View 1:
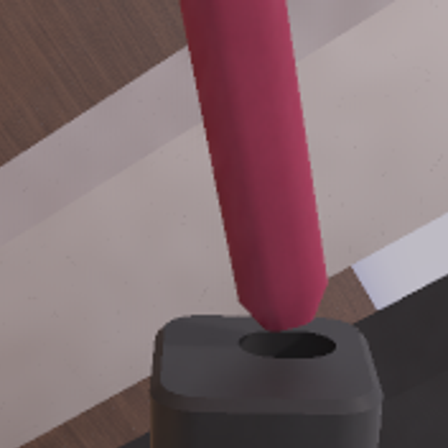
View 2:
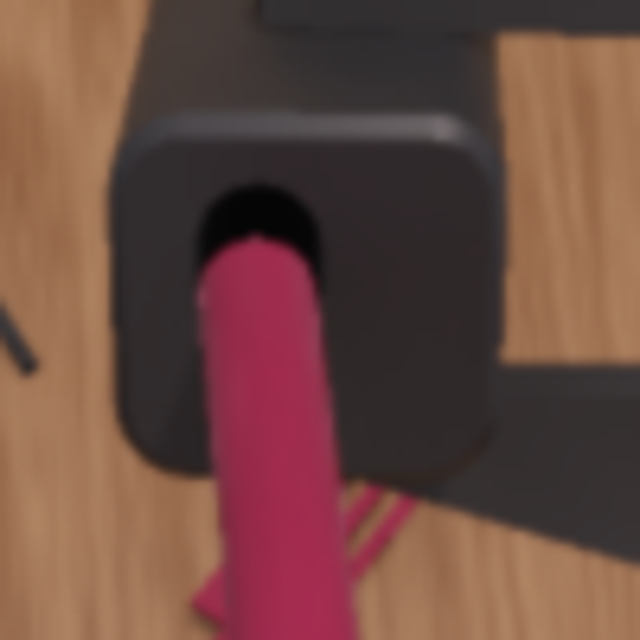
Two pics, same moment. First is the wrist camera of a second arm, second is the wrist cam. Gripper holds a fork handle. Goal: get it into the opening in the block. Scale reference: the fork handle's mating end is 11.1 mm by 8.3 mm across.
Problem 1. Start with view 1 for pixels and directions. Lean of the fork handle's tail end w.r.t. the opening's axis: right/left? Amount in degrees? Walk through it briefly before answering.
Leading end at [287, 320]
30 mm back along its center line: [243, 65]
If it were straight, that would be at [299, 54]
The difference has a component of 55.0 px left
At about 9.15 px/mm, that's 55.0 / 9.15 = 6.0 mm
Its tail end leans asin(6.0 / 30) = 12° that way, so its leading end points right
=> left, 12°
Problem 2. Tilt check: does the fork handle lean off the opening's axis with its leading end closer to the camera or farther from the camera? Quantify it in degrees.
farther, 6°
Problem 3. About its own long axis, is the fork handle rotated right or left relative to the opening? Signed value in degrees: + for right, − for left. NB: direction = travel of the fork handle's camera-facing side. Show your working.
Across its leading end, its midline runs from [262, 327] to [313, 313]
Matched to the opening, that would run from [261, 324] to [314, 315]
So it's rolled about 11° right
=> 11
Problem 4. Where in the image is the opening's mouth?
[287, 344]
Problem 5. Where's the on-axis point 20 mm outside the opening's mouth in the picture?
[294, 177]
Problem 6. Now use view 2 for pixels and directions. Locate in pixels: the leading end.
[256, 283]
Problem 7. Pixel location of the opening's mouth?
[258, 268]
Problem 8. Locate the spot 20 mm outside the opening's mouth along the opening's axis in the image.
[248, 365]
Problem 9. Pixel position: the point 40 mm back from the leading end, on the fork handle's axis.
[292, 614]
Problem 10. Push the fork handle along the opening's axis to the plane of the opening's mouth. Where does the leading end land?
[258, 269]
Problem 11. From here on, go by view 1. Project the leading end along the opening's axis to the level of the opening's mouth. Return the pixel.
[286, 344]
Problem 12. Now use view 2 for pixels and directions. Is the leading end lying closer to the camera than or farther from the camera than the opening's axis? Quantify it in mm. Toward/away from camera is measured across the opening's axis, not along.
farther, 0.1 mm
